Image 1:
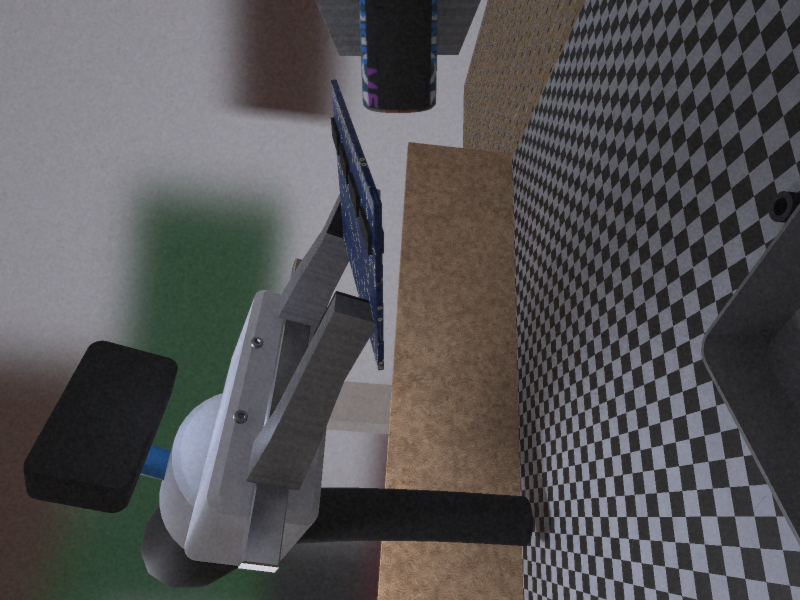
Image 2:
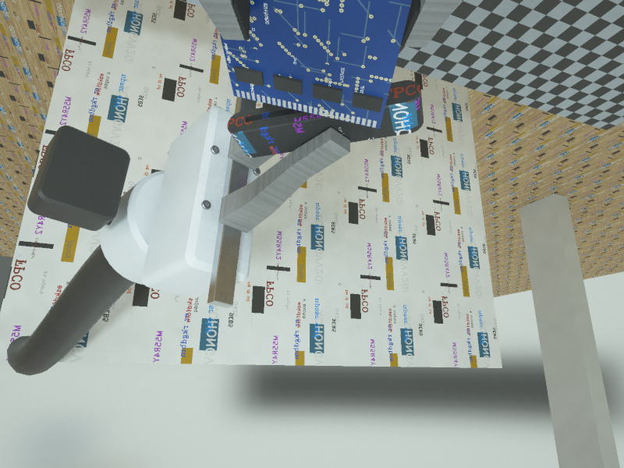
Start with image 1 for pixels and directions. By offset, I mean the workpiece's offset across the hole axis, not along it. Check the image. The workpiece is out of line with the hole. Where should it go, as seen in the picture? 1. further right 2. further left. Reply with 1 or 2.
1
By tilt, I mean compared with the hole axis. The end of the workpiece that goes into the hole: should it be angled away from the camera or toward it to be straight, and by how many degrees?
Away from the camera, 17°
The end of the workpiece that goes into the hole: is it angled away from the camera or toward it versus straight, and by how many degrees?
Toward the camera, 17°
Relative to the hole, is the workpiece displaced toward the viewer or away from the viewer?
Away from the viewer
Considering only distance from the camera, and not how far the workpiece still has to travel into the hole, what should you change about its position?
Move it closer to the camera
